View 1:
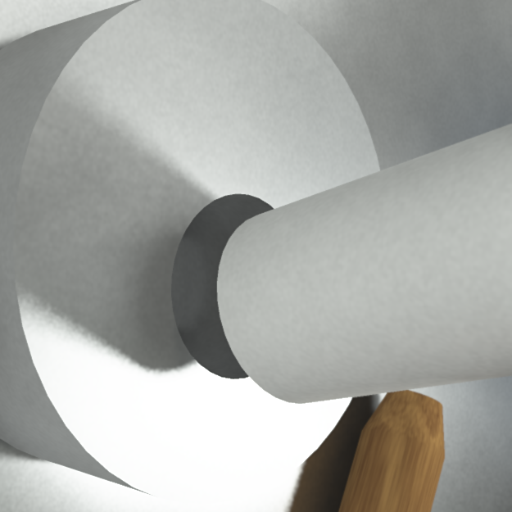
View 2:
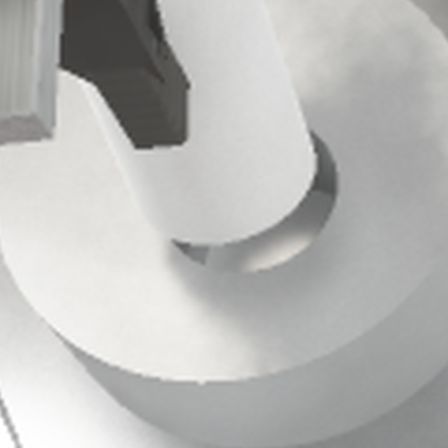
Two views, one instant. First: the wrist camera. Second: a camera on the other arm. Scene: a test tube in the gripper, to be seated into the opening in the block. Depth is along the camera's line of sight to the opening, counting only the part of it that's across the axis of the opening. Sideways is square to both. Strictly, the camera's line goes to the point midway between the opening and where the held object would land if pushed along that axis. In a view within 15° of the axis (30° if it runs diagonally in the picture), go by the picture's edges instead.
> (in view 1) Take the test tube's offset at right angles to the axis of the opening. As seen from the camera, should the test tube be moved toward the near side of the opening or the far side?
far
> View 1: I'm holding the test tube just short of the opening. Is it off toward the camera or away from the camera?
It's off toward the camera.
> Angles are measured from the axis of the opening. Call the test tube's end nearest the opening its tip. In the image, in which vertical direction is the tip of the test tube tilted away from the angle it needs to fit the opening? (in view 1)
Down
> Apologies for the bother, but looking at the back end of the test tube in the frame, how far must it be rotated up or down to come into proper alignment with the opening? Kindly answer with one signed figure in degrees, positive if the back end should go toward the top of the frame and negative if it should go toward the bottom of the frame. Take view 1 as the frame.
-14°
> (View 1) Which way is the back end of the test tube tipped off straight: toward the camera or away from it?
The back end is tipped toward the camera.
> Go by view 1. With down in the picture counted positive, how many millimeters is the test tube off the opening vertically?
3 mm
